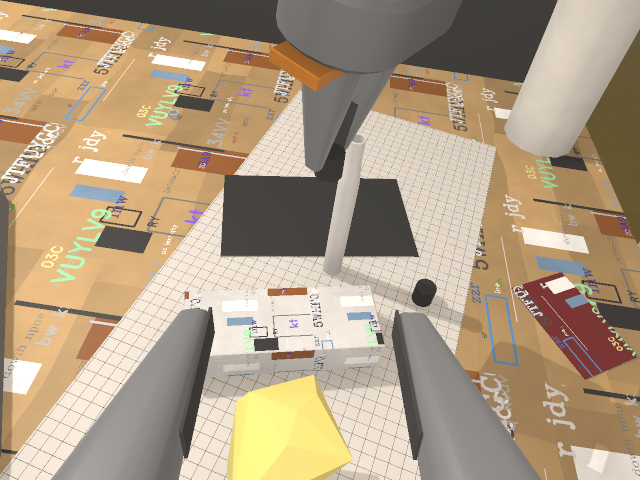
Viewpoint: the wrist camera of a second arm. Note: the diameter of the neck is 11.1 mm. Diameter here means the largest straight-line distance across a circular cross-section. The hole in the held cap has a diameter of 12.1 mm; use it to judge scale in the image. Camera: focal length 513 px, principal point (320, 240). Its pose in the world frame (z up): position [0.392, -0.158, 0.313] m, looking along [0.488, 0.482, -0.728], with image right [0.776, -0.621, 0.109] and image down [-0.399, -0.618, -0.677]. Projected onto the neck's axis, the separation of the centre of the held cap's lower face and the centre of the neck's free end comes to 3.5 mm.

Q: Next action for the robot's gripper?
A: Shift the held cap 13.4 mm right and 42.5 mm away from the camera. Then slide it straight on.

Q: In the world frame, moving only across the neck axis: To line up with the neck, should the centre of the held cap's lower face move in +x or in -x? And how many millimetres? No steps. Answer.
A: +x, 40.1 mm

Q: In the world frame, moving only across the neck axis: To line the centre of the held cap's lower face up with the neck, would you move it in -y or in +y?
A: +y

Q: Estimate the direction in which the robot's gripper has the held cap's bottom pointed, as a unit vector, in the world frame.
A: [0.01, -0.02, -1.00]

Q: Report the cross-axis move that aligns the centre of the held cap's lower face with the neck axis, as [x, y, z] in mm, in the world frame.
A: [40.1, 19.4, 0.0]

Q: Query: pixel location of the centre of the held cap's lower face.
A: (328, 173)

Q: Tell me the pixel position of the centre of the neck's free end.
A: (357, 138)

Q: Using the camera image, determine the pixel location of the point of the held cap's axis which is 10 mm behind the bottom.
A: (330, 159)

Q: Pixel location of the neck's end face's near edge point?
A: (356, 143)

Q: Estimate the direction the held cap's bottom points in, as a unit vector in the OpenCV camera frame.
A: [-0.09, 0.69, 0.72]

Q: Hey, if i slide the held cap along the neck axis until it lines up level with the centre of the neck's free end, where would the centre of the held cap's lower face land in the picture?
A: (327, 178)
